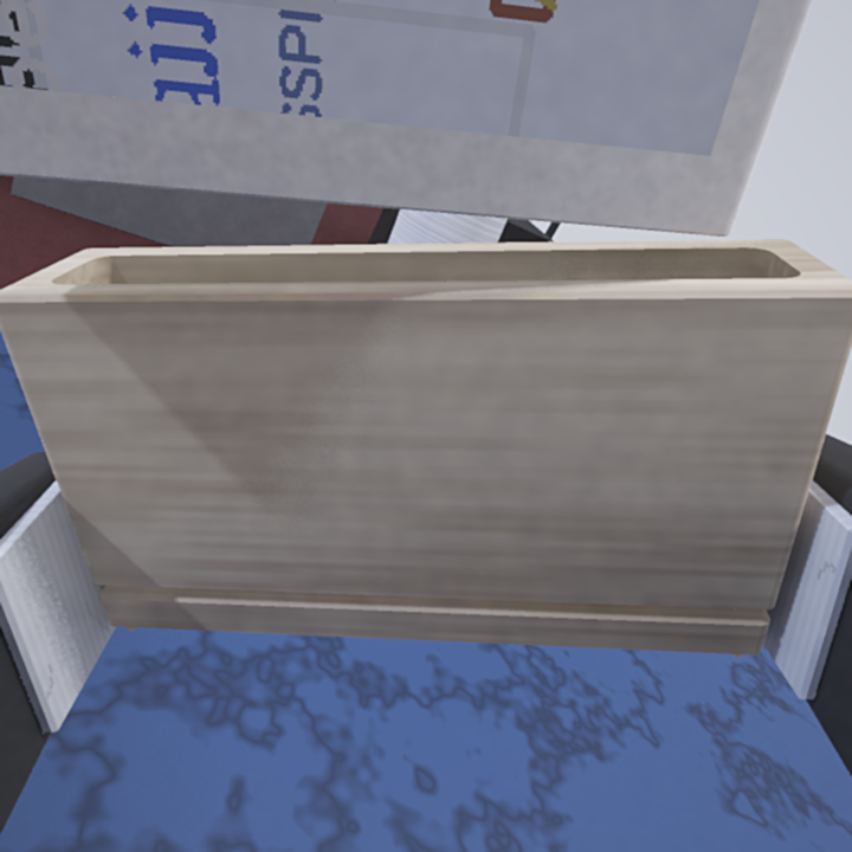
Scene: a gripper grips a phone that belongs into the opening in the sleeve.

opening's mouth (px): [410, 265]
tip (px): [330, 189]
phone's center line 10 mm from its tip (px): [333, 17]
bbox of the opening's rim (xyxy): [42, 247, 809, 284]
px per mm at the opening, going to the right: 12.8
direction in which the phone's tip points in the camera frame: [-0.10, 0.84, 0.54]
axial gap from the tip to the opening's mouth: 6.6 mm
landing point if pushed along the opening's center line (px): [339, 284]
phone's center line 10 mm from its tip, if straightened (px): [312, 16]
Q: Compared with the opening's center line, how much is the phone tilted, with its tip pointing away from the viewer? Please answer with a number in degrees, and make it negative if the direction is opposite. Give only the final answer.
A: 4.3
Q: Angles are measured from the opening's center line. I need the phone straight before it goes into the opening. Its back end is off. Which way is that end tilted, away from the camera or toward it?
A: Toward the camera.
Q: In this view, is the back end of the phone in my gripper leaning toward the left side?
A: No
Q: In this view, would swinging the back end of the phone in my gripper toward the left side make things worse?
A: No
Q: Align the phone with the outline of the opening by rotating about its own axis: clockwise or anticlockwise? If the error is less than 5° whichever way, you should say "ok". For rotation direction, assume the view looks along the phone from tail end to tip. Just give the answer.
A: clockwise
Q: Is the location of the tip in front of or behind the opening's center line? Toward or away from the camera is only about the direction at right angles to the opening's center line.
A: in front
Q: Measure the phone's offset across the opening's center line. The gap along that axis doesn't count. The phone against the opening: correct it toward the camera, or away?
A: away
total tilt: 8.7°
